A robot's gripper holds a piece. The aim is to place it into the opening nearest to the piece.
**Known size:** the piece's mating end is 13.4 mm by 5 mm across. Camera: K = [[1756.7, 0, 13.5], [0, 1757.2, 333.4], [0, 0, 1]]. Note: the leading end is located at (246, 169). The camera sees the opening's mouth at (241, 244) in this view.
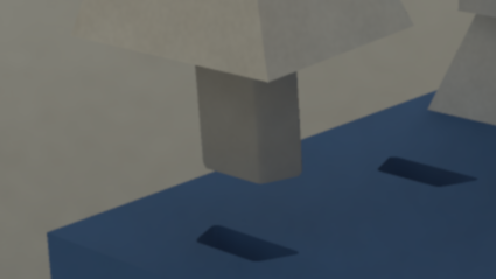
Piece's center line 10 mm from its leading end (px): (240, 85)
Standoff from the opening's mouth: 7 mm
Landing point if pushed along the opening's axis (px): (249, 229)

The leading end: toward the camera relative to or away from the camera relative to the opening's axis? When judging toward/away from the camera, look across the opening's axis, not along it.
Away

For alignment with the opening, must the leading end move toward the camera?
Yes

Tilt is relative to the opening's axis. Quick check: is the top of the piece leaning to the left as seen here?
Yes.

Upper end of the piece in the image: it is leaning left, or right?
left

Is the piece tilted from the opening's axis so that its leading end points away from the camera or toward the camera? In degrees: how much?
Away, 1°

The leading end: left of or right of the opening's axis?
Right

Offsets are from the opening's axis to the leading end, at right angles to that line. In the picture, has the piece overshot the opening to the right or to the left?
It has overshot to the right.
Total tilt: 2°
